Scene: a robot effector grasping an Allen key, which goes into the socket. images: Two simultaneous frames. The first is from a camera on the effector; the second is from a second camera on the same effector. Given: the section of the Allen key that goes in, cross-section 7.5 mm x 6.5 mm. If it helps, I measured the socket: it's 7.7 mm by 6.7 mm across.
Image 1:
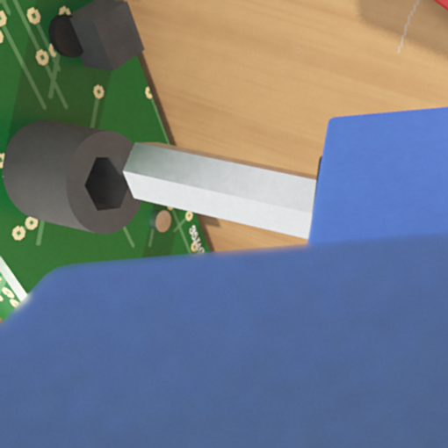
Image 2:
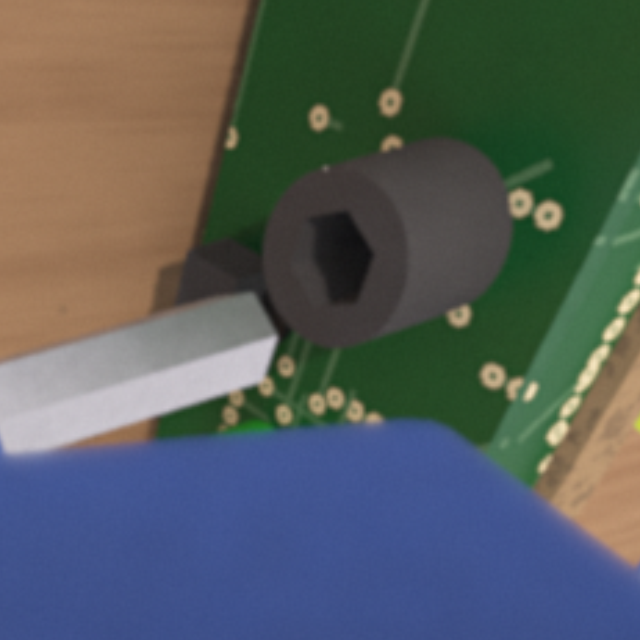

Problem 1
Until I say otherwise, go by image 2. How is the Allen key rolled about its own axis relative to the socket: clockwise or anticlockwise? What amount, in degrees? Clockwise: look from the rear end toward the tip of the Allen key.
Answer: 0°

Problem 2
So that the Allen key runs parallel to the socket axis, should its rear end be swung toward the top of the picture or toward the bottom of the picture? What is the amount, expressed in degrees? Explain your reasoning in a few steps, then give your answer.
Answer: Tip at (243, 337)
10 mm back along its center line: (135, 369)
If it were straight, that would be at (134, 373)
The difference has a component of 3.2 px toward the top of the picture
At about 13.95 px/mm, that's 3.2 / 13.95 = 0.2 mm
Its rear end leans asin(0.2 / 10) = 1° that way, so its tip points toward the bottom of the picture
So: 1° down

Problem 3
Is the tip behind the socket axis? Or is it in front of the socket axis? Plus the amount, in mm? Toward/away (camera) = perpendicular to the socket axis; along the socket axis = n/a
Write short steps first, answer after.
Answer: Image 2: tip at (243, 337), socket at (330, 260)
Image 1: tip at (142, 169), socket at (108, 183)
Let g be the gap along the axis, d the offset away from image 2's camera, and s the offset downward in image 2
s ≈ 3.4 mm
In image 2 it looks 6.6 mm out along the axis: 0.69 g + 0.72 d - 0.02 s = 6.6
In image 1 it looks -2.5 mm across the axis (down is positive): -0.99 d - 0.15 s = -2.5
Solving: g = 7.6 mm, d = 2.0 mm
So: 2.0 mm behind

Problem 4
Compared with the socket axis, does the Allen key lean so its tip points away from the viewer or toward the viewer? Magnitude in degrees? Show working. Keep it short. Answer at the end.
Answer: Tip at (243, 337)
10 mm back along its center line: (135, 369)
If it were straight, that would be at (134, 373)
The difference has a component of 1.8 px toward the viewer
At about 8.8 px/mm, that's 1.8 / 8.8 = 0.2 mm
Its rear end leans asin(0.2 / 10) = 1° that way, so its tip points away from the viewer
So: 1° away
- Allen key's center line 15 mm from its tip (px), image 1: (251, 193)
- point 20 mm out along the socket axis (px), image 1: (242, 210)
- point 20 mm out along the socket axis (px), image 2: (110, 329)
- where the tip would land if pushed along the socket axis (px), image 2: (320, 311)
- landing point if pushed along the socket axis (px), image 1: (92, 159)

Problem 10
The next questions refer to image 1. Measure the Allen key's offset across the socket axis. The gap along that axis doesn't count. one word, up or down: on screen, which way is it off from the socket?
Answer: up

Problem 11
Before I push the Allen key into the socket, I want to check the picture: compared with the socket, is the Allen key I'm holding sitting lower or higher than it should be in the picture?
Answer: higher
